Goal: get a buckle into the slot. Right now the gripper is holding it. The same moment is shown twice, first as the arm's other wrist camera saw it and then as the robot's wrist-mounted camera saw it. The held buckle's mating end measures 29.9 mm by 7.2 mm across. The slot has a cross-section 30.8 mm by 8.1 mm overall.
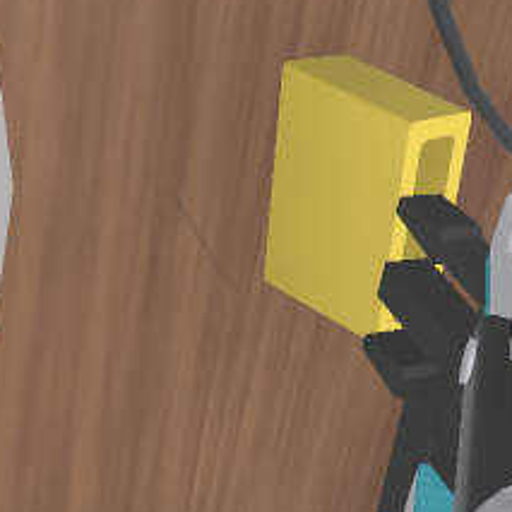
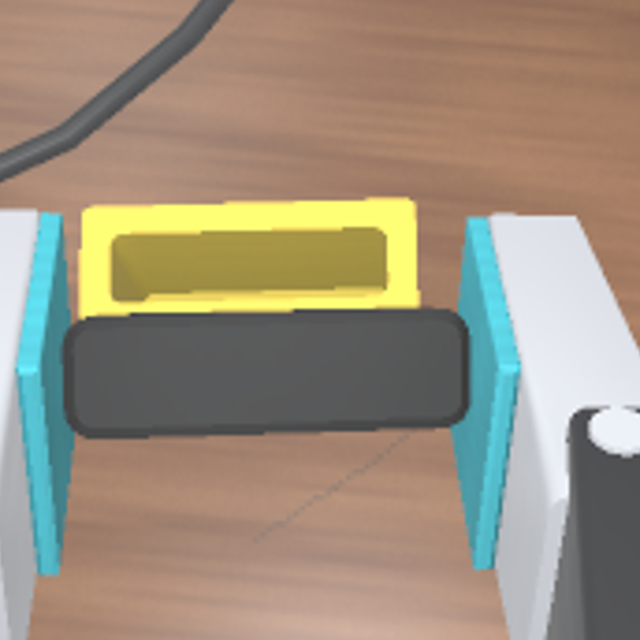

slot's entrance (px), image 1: [422, 232]
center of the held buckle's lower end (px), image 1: [400, 274]
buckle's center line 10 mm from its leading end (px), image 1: [436, 315]
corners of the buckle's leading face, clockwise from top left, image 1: [399, 196], [443, 193], [401, 343], [360, 349]
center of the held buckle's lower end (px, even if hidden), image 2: [254, 356]
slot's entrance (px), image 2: [248, 264]
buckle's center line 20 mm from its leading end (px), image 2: [262, 364]
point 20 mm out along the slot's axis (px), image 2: [227, 199]
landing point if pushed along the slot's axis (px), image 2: [259, 371]
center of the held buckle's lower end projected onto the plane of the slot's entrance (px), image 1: [368, 256]
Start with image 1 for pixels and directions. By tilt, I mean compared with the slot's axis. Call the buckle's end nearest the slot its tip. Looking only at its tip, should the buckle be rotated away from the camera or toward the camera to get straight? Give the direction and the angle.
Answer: Toward the camera, 12°
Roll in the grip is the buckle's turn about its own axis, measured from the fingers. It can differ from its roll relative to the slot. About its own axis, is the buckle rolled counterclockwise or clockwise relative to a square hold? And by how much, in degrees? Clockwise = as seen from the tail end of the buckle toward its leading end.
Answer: 1° counterclockwise
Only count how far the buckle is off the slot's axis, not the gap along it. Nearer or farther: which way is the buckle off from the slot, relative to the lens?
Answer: Nearer
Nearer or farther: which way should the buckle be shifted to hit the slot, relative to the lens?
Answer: Farther
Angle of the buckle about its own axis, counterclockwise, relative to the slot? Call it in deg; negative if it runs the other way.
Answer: 1
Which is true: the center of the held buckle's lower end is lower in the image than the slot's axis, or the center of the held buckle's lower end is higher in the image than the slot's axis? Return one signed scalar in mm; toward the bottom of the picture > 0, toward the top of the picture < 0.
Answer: 7.2
